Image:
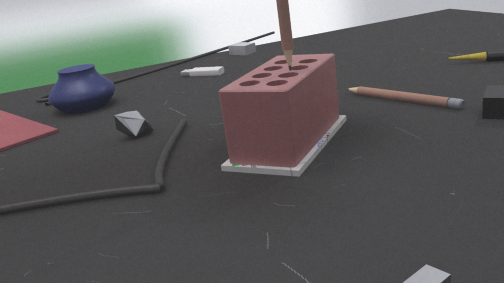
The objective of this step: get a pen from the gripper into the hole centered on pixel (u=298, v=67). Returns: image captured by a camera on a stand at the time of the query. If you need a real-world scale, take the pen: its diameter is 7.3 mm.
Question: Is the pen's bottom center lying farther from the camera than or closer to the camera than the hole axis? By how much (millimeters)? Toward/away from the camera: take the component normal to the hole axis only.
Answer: Hard to tell from this view: somewhere between 15.0 mm closer and 3.0 mm closer. A closer look or another angle would help.
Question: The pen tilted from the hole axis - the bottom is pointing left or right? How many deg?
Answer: 0.5° right
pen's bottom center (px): (290, 70)
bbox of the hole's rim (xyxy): [288, 65, 308, 70]
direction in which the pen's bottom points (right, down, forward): [0.14, 0.92, 0.37]
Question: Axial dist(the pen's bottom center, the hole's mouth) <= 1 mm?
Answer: yes
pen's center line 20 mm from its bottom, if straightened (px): (287, 39)
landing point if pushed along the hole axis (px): (290, 71)
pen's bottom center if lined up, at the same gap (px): (298, 66)
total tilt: 1.6°
